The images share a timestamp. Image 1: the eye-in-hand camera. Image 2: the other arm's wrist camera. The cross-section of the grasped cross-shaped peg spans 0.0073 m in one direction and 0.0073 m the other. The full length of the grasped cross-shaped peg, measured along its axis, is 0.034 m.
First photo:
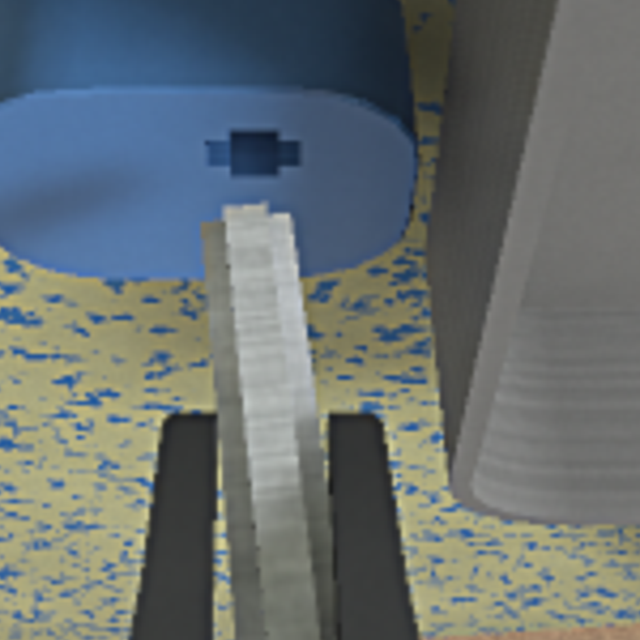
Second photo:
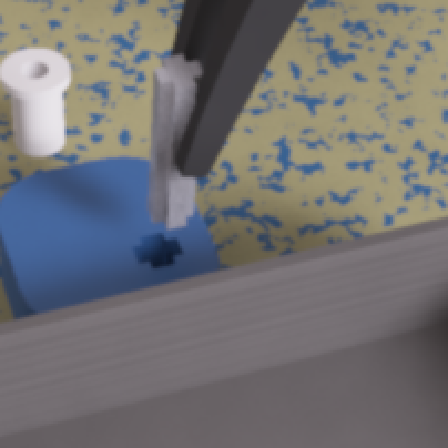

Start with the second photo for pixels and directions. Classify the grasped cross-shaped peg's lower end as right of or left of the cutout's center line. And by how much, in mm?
Right, 2.2 mm
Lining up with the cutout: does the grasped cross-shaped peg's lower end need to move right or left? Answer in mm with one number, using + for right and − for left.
-2.2
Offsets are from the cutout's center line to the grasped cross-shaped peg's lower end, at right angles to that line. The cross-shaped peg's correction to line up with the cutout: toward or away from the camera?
Toward
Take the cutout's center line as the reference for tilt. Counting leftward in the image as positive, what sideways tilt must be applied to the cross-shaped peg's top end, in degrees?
2°
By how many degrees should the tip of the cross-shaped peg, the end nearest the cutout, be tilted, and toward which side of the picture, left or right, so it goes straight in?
2° to the right
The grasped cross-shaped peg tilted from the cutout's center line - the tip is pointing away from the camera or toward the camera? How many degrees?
Away, 6 degrees
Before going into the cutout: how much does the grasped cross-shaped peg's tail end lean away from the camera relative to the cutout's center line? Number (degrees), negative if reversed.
-6
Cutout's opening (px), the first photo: (254, 154)
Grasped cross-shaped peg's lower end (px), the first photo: (245, 227)
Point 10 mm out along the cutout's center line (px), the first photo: (254, 265)
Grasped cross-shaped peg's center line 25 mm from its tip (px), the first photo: (285, 580)
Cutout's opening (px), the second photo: (157, 250)
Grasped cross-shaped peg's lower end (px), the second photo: (170, 212)
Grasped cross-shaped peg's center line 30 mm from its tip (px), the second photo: (178, 88)
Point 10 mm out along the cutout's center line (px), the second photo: (157, 208)
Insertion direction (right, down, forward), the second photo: [-0.02, 0.70, 0.71]
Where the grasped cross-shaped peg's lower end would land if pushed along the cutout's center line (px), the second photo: (170, 245)
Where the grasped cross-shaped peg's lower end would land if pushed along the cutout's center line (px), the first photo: (246, 139)
